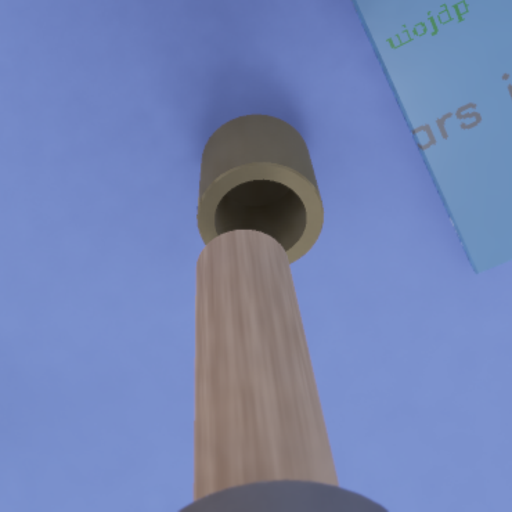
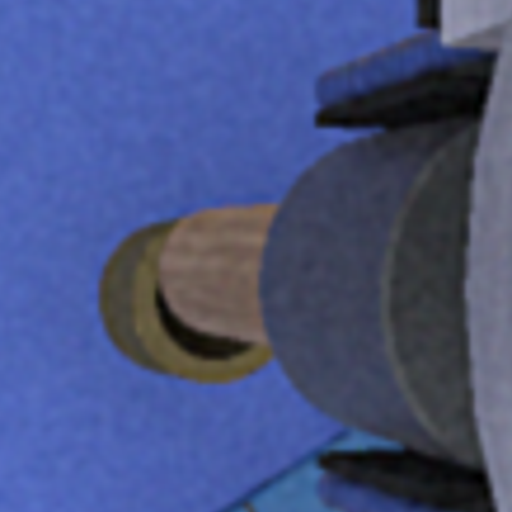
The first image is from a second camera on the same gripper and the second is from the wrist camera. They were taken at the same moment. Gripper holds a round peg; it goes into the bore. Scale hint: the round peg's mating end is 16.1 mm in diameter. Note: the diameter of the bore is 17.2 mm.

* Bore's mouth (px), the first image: (260, 220)
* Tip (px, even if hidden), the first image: (242, 264)
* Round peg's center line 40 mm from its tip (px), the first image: (262, 457)
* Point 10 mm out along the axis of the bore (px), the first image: (263, 251)
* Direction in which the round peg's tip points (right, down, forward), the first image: [-0.04, -0.44, 0.90]
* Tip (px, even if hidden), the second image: (216, 270)
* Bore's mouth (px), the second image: (216, 298)
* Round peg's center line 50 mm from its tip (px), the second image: (382, 282)
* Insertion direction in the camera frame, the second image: [-0.39, -0.01, 0.92]
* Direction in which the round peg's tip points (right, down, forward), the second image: [-0.41, -0.05, 0.91]
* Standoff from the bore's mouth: 10.0 mm
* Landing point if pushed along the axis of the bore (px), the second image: (195, 271)
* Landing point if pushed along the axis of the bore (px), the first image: (241, 233)
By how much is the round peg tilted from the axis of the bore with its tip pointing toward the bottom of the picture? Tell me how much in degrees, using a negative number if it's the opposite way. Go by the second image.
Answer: -2
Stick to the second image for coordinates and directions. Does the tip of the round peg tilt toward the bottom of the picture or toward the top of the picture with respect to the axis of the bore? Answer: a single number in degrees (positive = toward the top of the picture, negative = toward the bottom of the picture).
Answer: 2
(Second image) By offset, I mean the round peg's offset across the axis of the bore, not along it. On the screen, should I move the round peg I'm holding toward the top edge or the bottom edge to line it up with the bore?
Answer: bottom
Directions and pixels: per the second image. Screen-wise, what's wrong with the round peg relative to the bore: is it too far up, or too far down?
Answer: It's too far up on the screen.
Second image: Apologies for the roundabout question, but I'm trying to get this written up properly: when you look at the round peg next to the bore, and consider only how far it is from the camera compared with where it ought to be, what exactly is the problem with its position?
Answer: It's too close to the camera
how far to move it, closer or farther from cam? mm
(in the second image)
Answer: farther, 2.9 mm
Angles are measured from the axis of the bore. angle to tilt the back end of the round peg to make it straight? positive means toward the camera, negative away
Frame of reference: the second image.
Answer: +2°
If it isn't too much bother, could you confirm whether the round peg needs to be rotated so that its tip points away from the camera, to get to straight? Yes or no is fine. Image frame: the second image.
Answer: Yes
